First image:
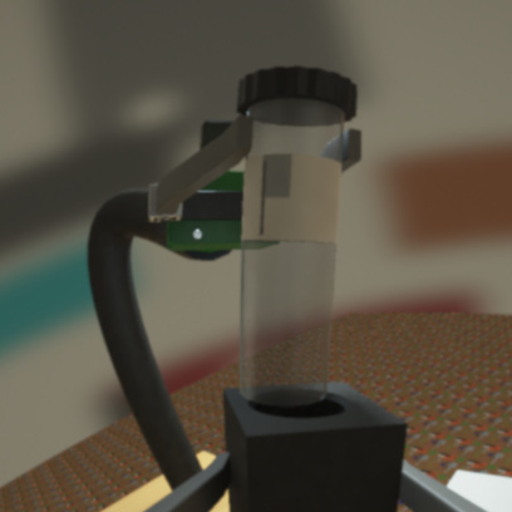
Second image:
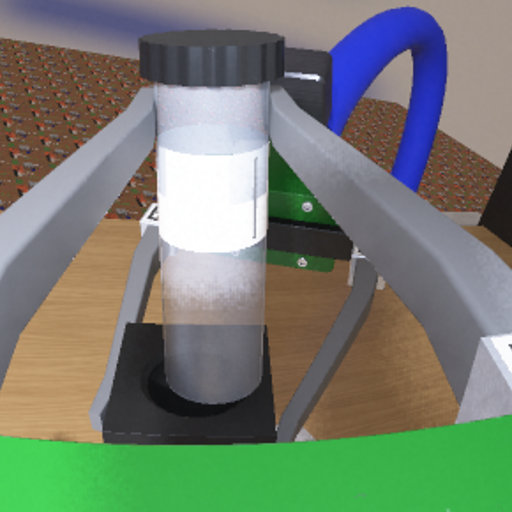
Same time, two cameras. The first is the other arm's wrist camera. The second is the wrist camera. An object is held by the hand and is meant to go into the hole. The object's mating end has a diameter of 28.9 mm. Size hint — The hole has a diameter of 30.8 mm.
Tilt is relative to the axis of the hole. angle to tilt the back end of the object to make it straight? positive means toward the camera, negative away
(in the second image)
+4°
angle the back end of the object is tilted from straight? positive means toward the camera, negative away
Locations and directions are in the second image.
-4°
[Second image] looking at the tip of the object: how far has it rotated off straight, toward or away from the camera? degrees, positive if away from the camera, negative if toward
-4°
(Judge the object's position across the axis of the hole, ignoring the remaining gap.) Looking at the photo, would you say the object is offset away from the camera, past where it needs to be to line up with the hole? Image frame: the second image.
No
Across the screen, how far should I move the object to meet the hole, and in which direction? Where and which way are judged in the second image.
5.2 mm to the left
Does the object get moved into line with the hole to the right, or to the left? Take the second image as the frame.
left
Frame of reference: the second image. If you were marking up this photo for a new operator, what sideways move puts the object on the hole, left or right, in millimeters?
Left, 5.2 mm
